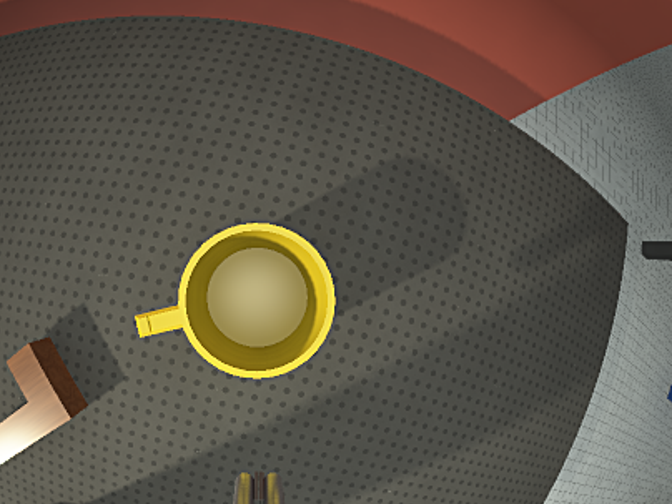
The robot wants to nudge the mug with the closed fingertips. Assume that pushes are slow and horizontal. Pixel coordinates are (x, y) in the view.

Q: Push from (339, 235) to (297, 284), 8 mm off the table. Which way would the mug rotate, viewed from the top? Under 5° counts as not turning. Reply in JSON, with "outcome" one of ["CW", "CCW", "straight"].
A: {"outcome": "CW"}
